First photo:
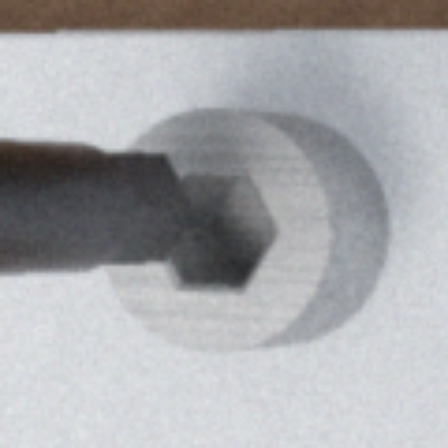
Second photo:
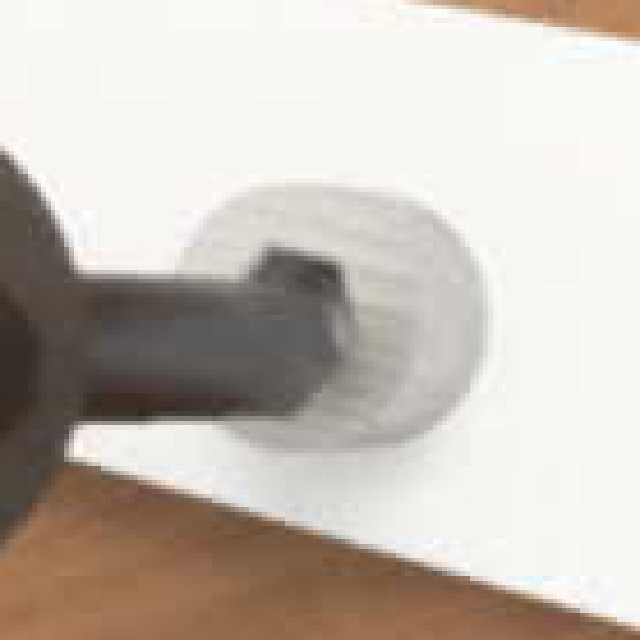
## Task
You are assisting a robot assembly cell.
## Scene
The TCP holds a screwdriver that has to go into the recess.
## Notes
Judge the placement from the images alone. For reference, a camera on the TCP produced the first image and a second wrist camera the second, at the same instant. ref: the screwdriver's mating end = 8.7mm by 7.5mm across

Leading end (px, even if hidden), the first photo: [139, 208]
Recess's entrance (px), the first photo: [210, 230]
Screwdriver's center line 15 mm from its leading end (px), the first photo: [39, 207]
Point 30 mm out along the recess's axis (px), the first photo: [10, 231]
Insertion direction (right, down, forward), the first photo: [0.61, 0.02, 0.79]
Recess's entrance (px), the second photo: [288, 316]
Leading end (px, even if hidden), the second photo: [279, 348]
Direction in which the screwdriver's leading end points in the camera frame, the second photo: [0.61, 0.02, 0.79]
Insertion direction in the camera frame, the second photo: [0.61, 0.02, 0.79]
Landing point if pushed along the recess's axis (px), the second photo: [321, 349]
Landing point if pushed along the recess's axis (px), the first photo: [176, 208]
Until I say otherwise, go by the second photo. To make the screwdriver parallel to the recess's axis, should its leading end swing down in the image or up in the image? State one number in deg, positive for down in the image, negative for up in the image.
0
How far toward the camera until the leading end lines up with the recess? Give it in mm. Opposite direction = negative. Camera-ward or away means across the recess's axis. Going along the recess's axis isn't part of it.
-2
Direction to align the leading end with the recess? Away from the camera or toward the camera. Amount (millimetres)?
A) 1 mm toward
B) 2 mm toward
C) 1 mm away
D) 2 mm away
D
